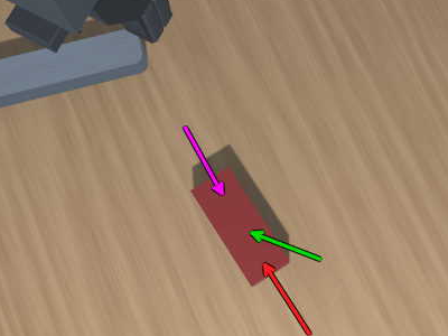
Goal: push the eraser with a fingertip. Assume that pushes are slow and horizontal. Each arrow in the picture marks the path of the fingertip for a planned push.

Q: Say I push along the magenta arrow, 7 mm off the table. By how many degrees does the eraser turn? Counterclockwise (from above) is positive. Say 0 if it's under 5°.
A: 0
